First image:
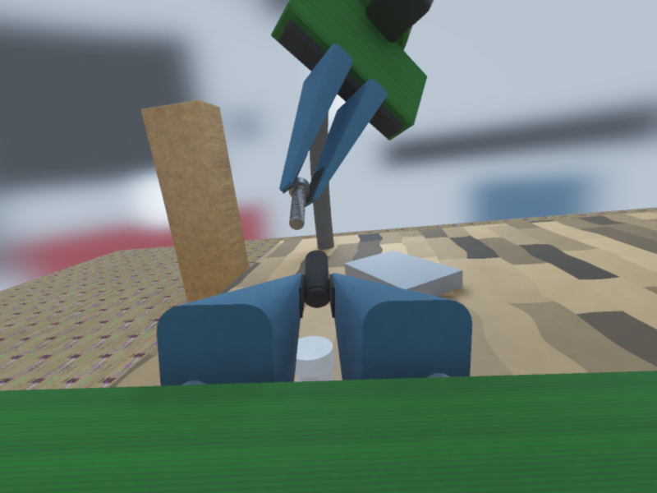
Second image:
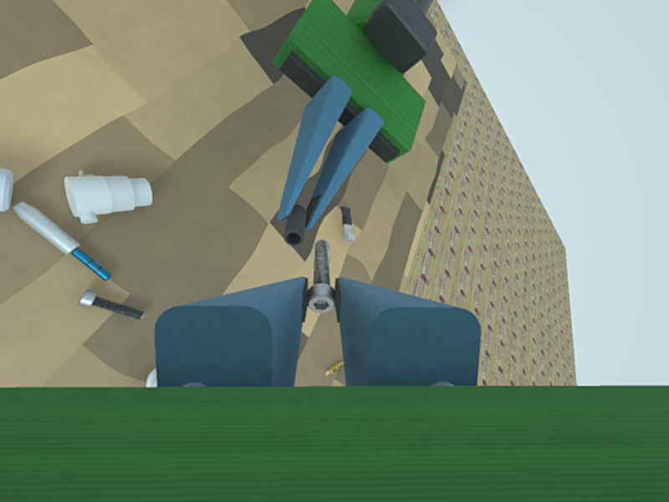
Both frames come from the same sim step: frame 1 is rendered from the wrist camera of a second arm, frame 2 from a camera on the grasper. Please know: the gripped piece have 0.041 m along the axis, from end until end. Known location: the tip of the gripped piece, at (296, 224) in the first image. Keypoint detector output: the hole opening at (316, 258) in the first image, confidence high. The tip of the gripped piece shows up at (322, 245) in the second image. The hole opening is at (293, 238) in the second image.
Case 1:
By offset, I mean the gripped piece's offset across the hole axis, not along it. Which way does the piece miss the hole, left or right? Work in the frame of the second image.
right
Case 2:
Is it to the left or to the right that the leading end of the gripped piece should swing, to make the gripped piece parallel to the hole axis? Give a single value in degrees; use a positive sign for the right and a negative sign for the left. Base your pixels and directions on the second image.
0
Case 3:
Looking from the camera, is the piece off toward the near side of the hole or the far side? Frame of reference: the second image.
Near side
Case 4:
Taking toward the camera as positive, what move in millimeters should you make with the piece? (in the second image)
-5.7 mm
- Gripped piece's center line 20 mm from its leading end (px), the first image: (298, 203)
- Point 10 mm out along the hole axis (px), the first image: (316, 246)
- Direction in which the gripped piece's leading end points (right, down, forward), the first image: [0.04, 0.62, -0.78]
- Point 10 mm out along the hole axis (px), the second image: (292, 250)
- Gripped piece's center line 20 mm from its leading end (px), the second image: (321, 271)
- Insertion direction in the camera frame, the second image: [-0.02, -0.64, 0.77]
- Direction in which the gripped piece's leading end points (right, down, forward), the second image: [-0.02, -0.64, 0.77]
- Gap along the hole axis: 11.1 mm
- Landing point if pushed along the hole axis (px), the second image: (322, 232)
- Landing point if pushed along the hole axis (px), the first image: (295, 237)
